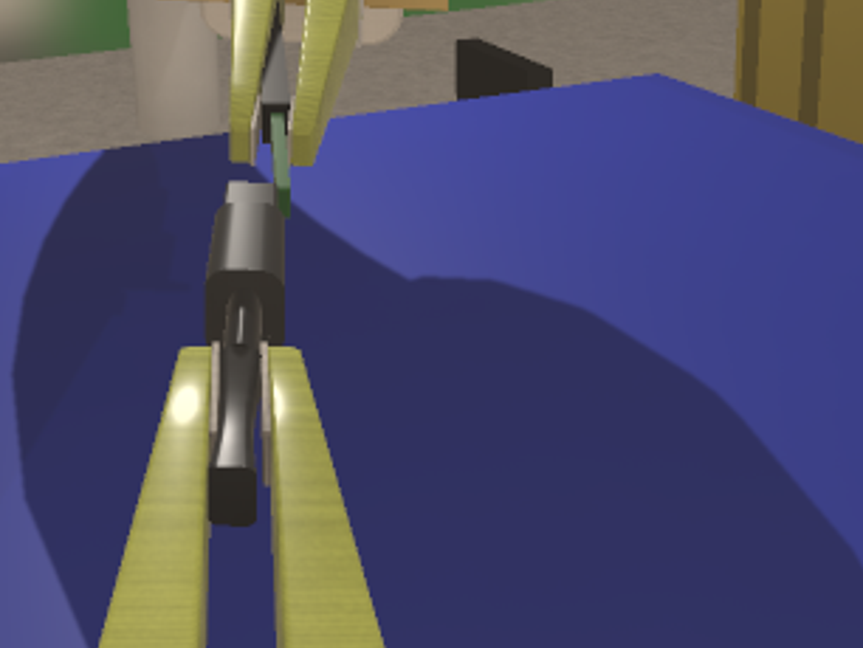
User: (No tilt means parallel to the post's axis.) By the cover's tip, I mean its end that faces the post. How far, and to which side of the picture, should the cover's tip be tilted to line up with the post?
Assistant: 3° to the left
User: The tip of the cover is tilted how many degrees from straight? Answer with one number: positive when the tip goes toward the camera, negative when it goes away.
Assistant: -5°
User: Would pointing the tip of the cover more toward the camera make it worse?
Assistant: No
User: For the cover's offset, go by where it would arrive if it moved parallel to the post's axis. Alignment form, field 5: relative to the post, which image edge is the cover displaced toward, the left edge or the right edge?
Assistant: Left edge
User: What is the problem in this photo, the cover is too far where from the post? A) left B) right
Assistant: A
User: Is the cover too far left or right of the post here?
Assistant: left
